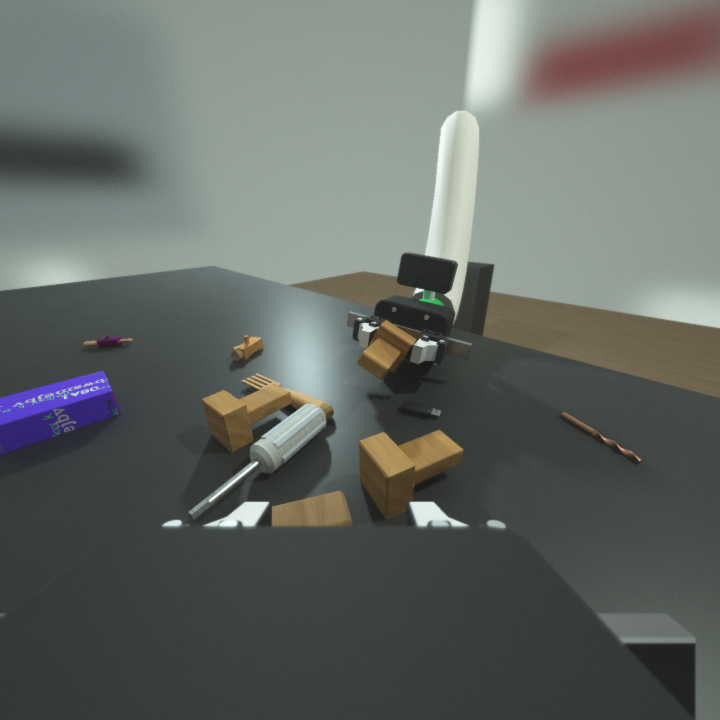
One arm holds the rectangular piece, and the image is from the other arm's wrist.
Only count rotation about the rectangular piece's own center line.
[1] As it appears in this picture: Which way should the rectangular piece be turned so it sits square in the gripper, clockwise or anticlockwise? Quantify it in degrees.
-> 20 degrees anticlockwise
